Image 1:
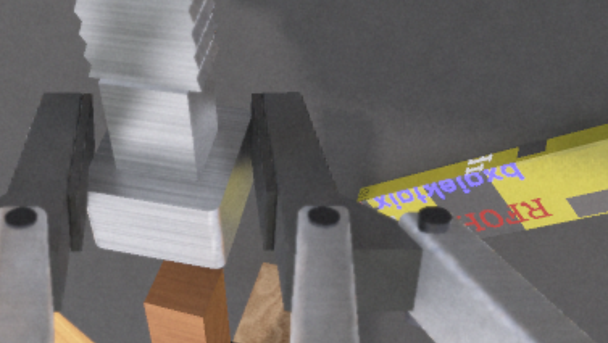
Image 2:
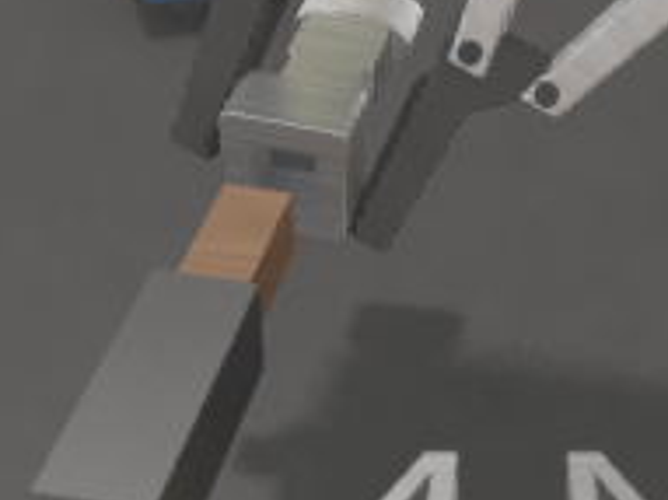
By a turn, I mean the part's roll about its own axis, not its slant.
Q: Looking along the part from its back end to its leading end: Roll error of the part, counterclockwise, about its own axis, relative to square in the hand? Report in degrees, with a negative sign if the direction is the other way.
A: -17.2
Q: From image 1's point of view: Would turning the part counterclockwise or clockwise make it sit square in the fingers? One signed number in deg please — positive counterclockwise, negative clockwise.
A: 17.2
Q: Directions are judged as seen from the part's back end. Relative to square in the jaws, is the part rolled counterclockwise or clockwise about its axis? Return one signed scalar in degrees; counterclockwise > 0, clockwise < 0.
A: -17.2
